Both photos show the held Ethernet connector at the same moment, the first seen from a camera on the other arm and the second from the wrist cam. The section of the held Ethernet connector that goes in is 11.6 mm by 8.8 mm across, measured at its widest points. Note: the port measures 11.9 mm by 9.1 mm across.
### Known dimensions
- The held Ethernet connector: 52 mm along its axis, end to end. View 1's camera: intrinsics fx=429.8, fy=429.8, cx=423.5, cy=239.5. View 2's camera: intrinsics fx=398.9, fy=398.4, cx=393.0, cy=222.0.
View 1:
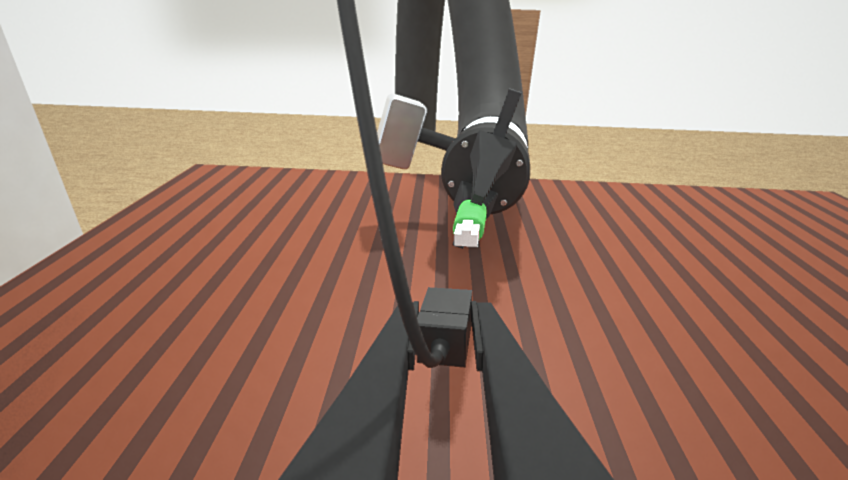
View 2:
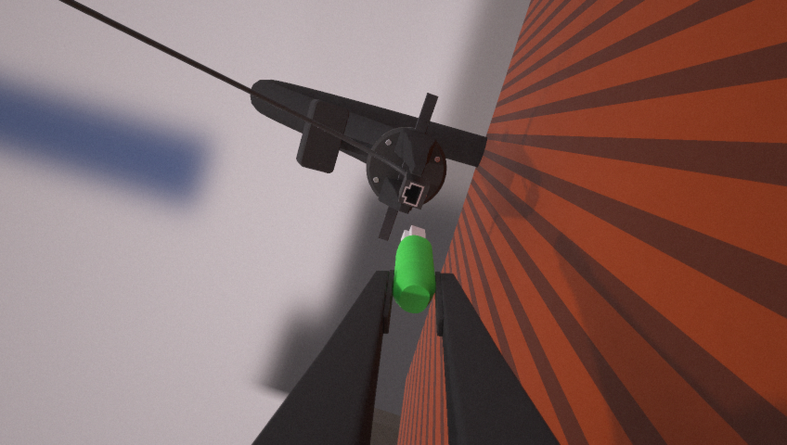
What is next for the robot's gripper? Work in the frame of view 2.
It's lined up and straight, so guide it straight in.
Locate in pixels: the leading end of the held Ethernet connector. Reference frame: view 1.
[465, 240]
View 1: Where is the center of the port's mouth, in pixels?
[449, 307]
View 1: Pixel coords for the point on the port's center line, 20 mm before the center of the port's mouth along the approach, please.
[455, 281]
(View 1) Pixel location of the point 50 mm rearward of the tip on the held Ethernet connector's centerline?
[473, 209]
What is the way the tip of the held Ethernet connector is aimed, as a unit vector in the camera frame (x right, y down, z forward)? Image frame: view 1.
[-0.18, 0.37, -0.91]
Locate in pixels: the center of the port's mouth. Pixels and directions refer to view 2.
[413, 194]
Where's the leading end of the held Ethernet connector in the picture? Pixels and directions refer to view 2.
[414, 237]
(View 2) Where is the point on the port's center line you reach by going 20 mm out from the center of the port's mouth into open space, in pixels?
[413, 205]
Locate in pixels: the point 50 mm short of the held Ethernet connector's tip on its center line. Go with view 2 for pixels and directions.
[414, 296]
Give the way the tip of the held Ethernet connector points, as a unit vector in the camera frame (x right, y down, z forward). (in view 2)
[0.05, -0.37, 0.93]
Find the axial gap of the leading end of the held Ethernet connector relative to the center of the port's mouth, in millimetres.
65.1 mm
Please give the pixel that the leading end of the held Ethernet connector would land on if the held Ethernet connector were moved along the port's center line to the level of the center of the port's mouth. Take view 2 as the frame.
[413, 194]
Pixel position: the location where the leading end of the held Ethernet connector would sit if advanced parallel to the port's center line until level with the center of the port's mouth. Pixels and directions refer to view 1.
[449, 307]
